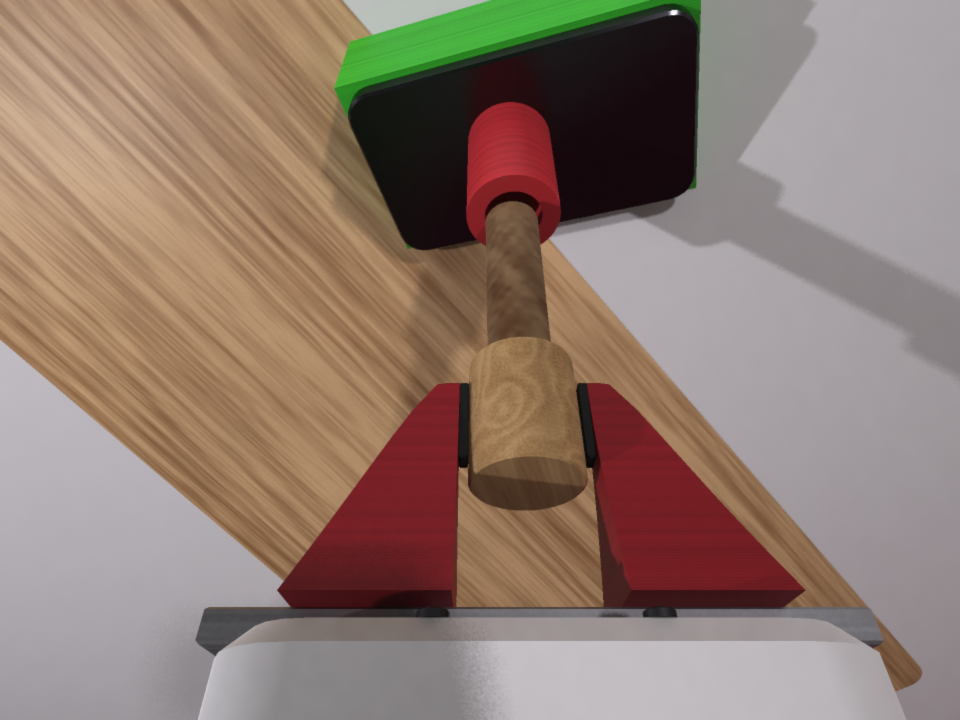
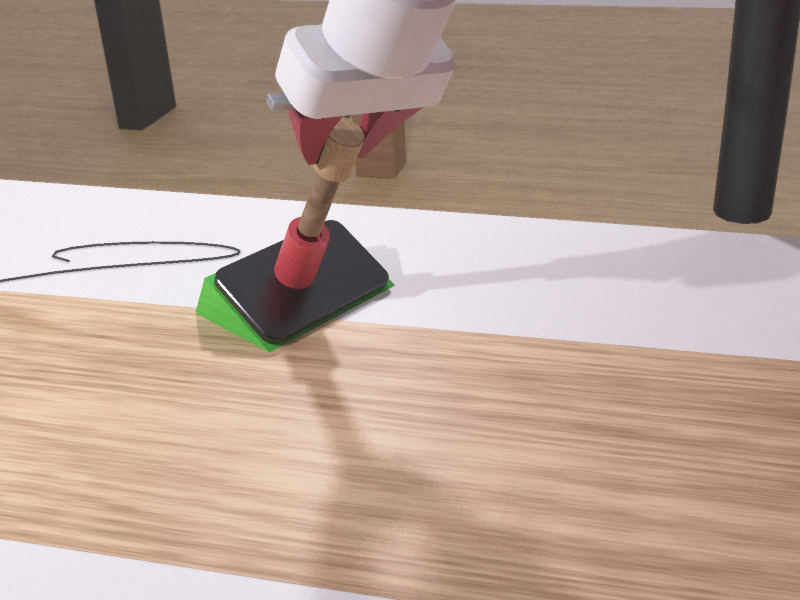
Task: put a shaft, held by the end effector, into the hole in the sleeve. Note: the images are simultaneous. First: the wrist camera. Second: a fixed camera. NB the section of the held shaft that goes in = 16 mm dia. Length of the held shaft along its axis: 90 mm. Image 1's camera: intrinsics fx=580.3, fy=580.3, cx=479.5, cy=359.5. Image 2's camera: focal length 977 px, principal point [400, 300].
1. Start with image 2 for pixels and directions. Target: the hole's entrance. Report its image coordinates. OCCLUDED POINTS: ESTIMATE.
[309, 232]

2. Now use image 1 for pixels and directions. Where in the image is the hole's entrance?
[513, 216]

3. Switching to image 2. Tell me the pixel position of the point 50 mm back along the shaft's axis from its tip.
[328, 177]

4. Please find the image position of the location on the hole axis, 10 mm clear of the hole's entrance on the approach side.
[312, 222]

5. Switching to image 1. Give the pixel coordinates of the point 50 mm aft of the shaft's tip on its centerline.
[519, 342]

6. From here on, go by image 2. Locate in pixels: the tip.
[309, 229]

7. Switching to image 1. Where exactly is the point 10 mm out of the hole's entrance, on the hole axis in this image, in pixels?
[514, 236]

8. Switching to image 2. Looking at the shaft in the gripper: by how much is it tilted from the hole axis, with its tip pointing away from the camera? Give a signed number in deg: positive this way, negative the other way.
0

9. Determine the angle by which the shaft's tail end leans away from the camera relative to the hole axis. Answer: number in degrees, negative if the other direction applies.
0

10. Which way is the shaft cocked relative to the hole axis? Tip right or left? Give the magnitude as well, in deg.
0 deg

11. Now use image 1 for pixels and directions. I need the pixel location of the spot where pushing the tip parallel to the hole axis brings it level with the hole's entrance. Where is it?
[511, 215]

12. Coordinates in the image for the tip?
[511, 220]

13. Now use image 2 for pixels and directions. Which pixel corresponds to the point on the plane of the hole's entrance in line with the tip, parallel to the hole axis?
[308, 232]

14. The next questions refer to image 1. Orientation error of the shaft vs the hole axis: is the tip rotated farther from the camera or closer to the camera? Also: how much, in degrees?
0 deg
